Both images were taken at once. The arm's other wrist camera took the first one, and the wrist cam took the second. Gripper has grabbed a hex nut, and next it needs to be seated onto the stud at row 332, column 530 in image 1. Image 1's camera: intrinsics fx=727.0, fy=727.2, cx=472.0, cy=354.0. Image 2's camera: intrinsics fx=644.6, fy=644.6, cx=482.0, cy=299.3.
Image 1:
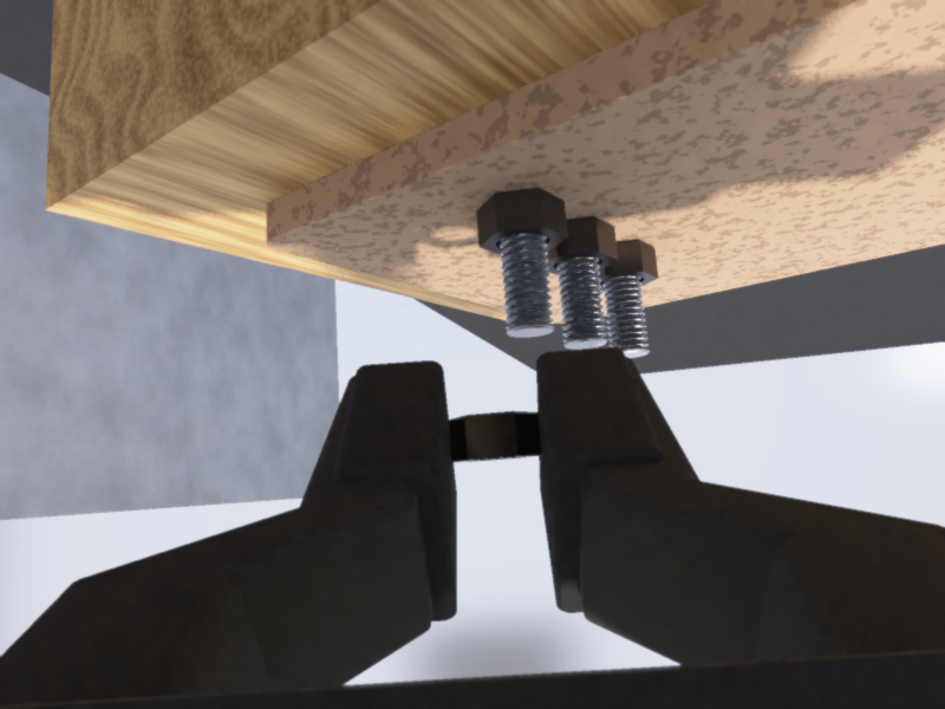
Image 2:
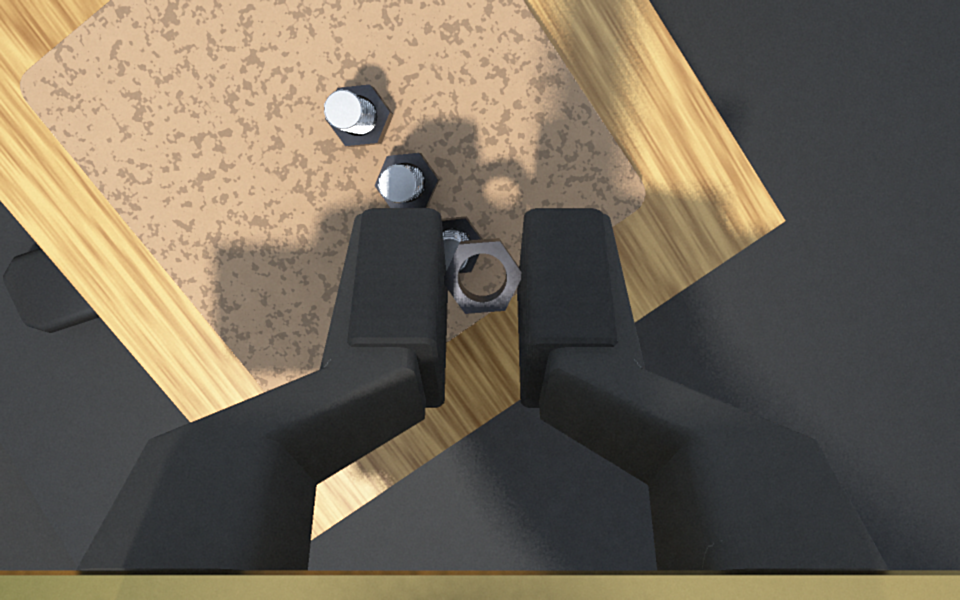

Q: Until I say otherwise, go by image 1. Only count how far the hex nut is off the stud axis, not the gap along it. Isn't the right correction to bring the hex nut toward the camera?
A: No

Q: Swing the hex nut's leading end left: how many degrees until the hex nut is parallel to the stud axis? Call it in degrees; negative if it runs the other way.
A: 0

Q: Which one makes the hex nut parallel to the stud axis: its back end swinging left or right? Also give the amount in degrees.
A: 0°

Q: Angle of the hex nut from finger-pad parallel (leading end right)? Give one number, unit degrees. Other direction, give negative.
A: -1
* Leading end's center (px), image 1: (493, 415)
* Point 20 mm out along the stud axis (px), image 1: (544, 500)
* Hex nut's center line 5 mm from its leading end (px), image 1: (496, 458)
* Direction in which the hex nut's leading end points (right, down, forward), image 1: [-0.07, -0.98, 0.16]
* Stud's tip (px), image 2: (449, 255)
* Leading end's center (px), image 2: (482, 272)
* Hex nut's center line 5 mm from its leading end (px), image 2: (482, 277)
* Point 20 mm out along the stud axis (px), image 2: (441, 276)
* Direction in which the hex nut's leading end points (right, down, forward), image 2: [0.01, -0.19, 0.98]
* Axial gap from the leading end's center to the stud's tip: 9.8 mm
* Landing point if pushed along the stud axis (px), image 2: (482, 262)
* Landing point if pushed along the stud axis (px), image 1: (487, 334)

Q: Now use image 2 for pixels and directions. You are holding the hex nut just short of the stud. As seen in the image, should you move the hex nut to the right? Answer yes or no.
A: No
